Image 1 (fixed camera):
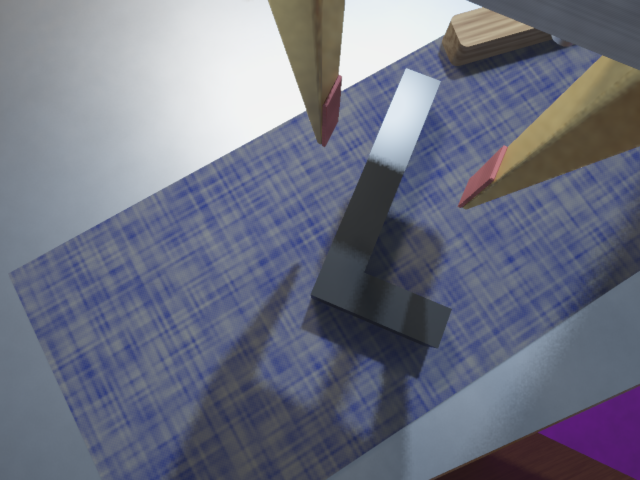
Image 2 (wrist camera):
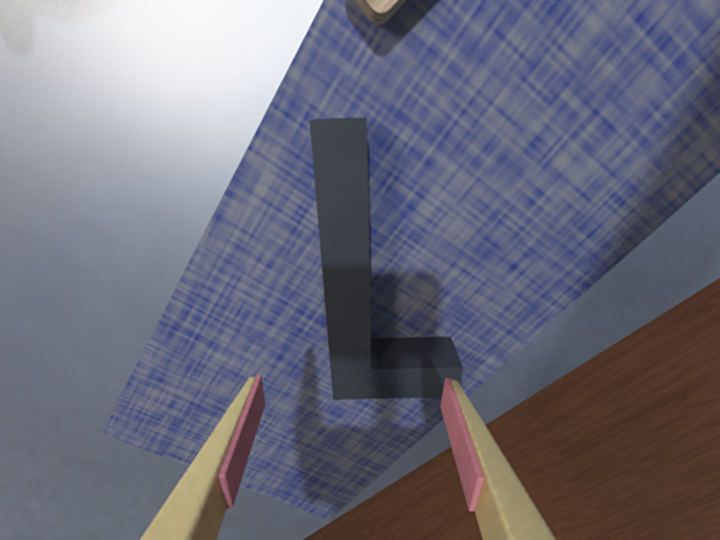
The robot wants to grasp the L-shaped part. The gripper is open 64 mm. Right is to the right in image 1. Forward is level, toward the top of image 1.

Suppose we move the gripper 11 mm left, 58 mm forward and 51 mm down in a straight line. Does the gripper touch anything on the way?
No.
